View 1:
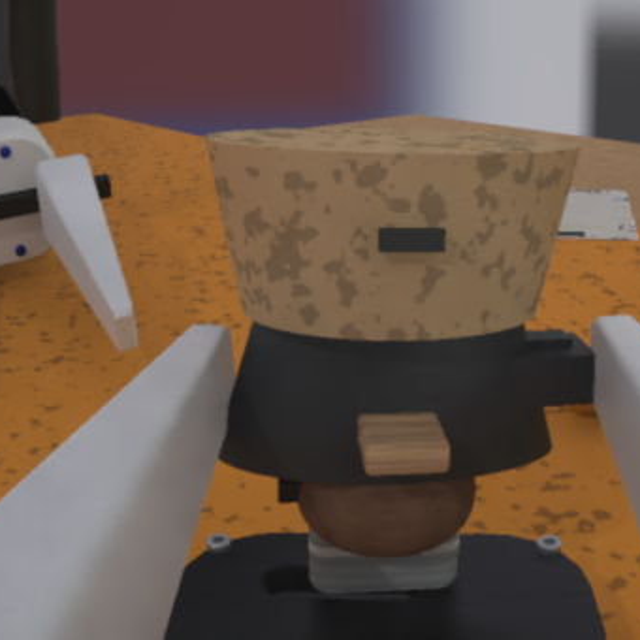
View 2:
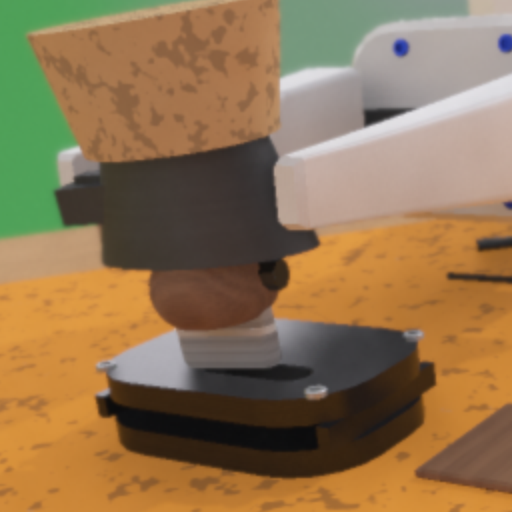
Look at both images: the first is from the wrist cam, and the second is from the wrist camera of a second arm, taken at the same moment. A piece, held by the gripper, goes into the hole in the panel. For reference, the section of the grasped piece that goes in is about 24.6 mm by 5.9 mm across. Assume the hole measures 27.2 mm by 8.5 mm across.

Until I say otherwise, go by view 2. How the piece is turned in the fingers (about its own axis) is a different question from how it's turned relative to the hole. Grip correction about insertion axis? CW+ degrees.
+8°

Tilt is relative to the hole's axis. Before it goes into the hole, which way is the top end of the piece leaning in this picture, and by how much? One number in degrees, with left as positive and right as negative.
4°

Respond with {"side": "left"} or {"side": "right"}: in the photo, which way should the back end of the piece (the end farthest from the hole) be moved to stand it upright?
{"side": "right"}

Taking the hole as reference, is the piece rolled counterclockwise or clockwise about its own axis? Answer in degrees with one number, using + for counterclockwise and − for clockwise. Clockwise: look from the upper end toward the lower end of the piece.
+8

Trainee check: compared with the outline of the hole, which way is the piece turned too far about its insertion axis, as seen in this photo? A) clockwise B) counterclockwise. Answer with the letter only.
B

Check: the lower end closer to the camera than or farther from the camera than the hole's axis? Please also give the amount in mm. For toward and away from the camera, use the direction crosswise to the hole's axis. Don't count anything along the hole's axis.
5 mm farther

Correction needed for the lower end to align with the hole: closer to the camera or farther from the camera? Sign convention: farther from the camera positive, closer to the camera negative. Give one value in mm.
-5

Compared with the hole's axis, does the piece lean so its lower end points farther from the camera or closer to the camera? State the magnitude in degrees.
2 degrees farther

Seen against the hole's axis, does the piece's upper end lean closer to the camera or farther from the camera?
closer

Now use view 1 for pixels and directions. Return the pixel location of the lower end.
(383, 581)

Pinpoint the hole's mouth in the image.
(341, 582)

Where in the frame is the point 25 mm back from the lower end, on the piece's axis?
(386, 451)

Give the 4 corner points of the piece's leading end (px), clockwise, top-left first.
(313, 574), (447, 569), (454, 586), (315, 593)

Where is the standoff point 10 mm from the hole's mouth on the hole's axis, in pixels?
(339, 535)

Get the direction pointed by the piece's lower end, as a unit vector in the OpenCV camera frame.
[-0.03, 1.00, 0.08]

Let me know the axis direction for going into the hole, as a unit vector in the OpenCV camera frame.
[0.00, 0.99, 0.15]

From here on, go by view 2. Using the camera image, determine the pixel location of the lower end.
(233, 362)

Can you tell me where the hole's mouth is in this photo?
(257, 369)

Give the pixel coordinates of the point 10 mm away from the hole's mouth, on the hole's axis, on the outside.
(250, 325)

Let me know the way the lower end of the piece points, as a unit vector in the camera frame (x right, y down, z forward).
[0.17, 0.91, 0.38]

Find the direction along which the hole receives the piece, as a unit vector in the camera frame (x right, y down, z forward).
[0.11, 0.93, 0.34]

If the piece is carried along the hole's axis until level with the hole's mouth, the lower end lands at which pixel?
(234, 365)

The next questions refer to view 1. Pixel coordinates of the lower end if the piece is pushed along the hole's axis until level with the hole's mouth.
(383, 584)
